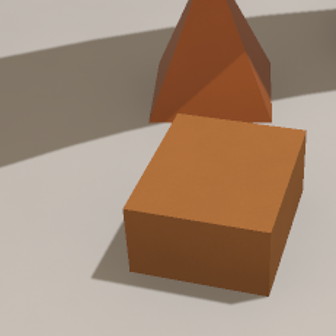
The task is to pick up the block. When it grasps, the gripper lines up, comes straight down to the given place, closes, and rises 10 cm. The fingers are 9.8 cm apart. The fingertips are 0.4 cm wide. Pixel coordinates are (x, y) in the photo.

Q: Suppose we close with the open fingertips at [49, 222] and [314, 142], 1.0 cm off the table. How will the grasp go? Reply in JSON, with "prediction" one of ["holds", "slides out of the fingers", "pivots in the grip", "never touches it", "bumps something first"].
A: {"prediction": "slides out of the fingers"}
